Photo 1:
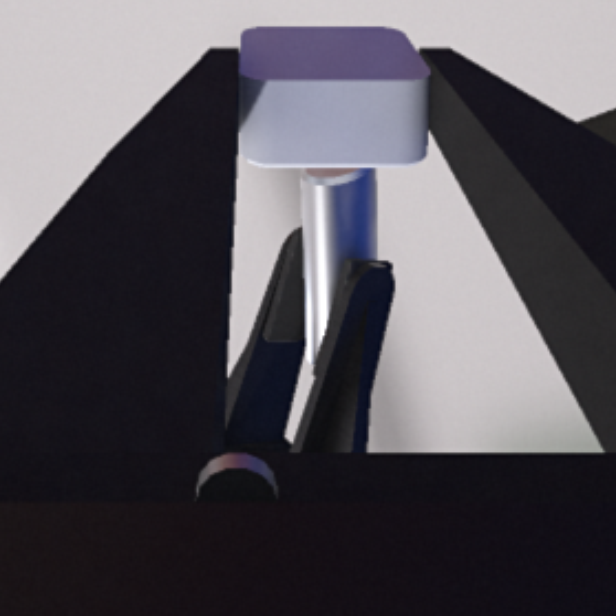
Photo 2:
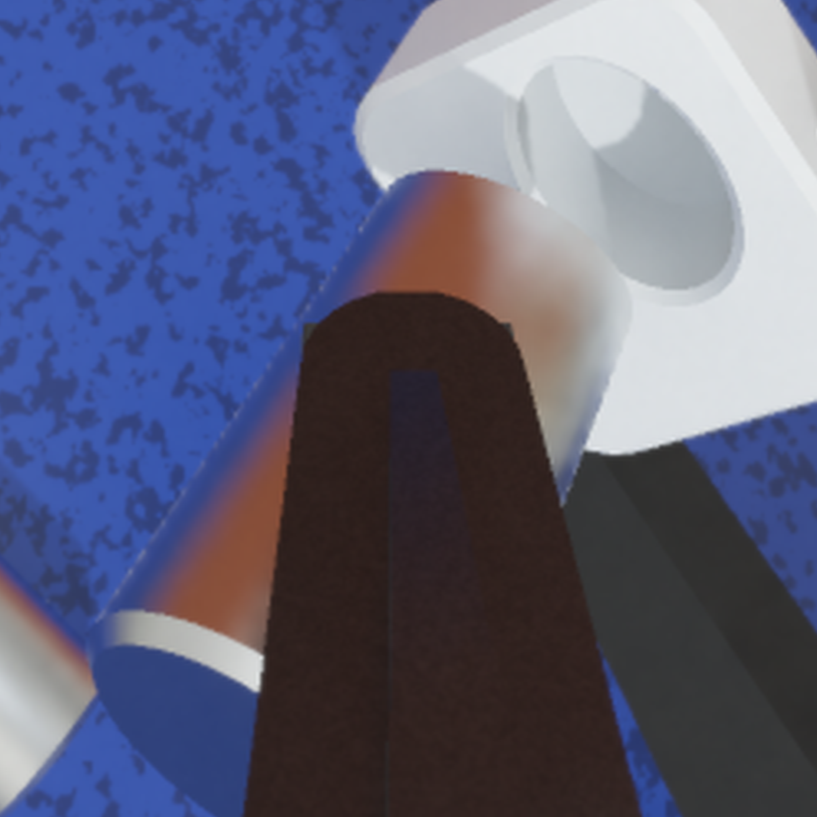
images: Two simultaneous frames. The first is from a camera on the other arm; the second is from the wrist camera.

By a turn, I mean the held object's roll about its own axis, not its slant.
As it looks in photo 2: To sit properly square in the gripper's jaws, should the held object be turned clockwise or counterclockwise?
Counterclockwise
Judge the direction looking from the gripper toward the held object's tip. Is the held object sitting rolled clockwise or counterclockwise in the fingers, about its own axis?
Clockwise
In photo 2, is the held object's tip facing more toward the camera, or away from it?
Away
